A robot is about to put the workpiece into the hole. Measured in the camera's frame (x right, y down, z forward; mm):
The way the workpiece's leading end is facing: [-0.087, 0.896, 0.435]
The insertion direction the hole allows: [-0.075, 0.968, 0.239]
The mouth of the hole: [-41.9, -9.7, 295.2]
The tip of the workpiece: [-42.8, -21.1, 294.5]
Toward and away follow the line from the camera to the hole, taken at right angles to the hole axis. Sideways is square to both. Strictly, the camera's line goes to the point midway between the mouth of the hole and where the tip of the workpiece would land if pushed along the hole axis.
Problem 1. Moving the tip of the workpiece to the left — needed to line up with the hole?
no

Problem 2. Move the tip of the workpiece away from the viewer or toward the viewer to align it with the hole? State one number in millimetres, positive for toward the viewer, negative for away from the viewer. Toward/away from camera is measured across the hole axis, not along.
2

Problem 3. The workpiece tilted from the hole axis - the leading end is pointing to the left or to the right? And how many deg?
right, 1°

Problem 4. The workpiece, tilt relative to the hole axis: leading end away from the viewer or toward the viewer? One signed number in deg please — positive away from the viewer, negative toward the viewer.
12
